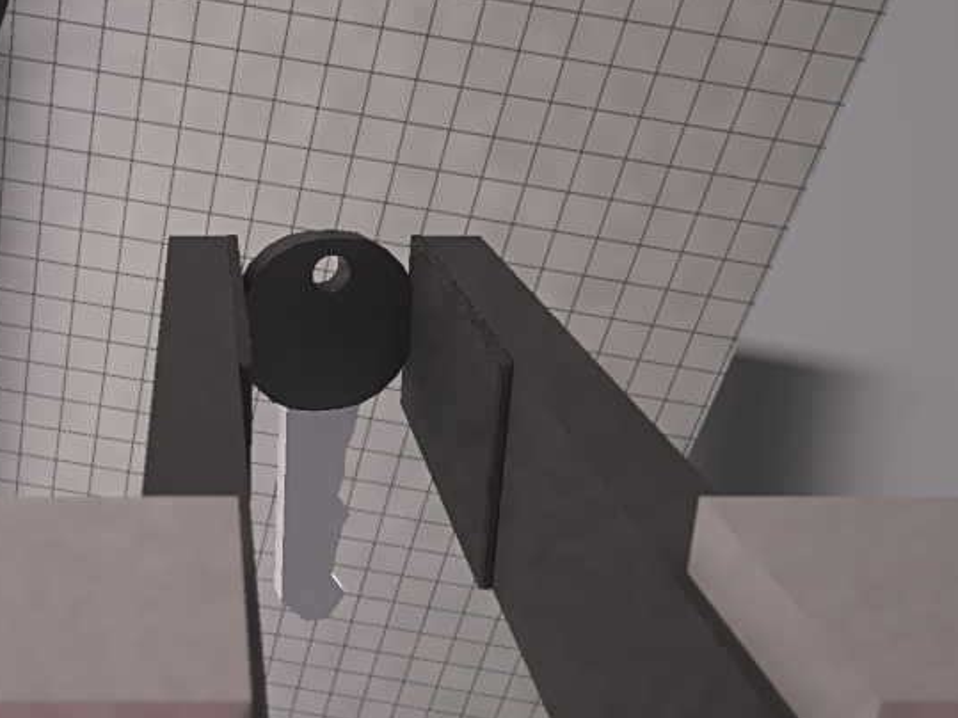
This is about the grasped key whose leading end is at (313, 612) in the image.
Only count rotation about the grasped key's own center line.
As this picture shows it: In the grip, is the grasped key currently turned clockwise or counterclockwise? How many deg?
12° counterclockwise

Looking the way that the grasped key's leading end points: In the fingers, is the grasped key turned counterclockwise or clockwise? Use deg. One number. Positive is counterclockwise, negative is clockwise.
12
